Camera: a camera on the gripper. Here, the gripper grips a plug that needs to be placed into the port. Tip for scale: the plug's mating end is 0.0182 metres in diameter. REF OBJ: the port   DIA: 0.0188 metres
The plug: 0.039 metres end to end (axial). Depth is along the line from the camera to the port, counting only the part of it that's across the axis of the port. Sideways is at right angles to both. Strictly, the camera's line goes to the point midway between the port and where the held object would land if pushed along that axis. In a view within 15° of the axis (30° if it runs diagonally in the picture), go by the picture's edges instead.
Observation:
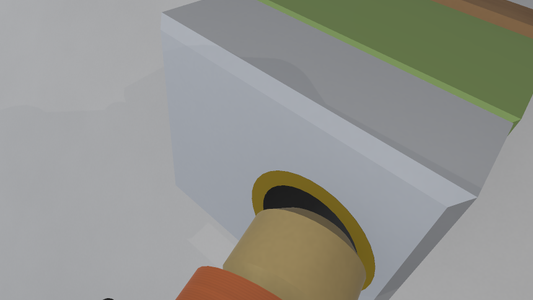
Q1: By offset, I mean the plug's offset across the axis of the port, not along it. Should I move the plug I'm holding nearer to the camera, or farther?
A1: I should move it farther.
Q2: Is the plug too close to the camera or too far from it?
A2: Too close
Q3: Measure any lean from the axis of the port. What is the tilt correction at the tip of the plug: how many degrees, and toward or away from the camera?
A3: 4° away from the camera
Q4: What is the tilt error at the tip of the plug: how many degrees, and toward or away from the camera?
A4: 4° toward the camera
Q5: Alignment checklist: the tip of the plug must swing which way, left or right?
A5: right
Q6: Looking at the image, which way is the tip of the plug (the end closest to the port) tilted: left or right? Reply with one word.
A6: left
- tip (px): (314, 235)
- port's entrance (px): (306, 233)
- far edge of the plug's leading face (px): (301, 248)
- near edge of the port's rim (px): (328, 207)
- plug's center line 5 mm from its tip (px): (299, 263)
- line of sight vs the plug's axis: 63 degrees
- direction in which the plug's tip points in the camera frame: [0.49, -0.63, 0.60]
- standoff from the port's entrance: 1.6 mm
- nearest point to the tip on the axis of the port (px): (300, 239)
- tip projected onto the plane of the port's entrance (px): (319, 229)
